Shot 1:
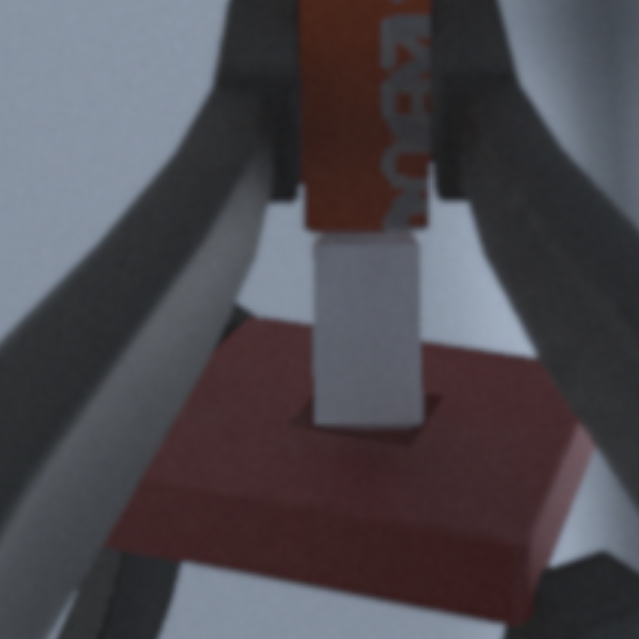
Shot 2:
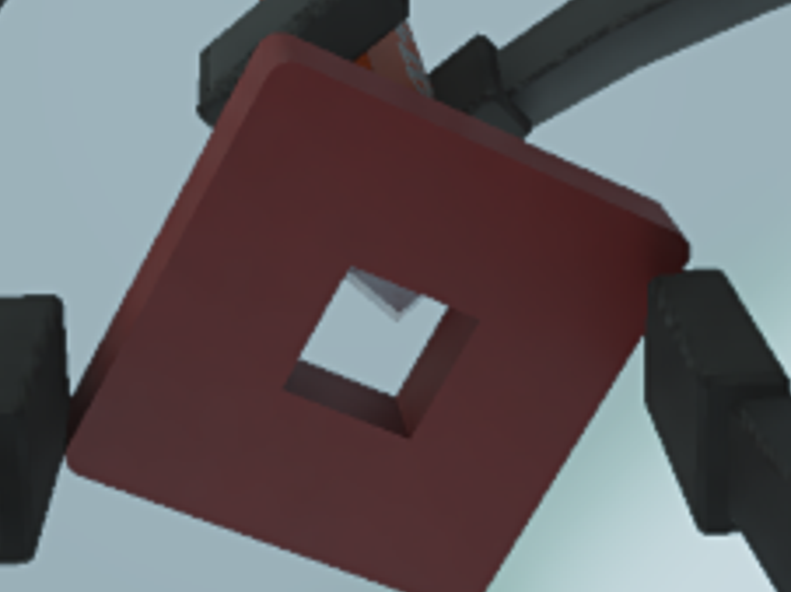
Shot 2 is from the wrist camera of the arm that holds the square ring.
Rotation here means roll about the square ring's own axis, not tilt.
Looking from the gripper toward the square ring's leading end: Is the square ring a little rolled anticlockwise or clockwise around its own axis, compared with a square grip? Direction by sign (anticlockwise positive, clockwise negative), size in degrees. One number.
-30
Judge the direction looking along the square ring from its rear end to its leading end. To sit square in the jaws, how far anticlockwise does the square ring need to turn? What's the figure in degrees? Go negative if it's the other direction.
30
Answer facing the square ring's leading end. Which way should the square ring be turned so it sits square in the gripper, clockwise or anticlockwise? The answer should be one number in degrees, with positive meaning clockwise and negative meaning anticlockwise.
30
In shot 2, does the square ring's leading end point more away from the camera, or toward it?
away
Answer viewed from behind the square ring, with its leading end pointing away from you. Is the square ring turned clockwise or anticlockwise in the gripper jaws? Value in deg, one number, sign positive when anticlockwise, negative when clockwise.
-30
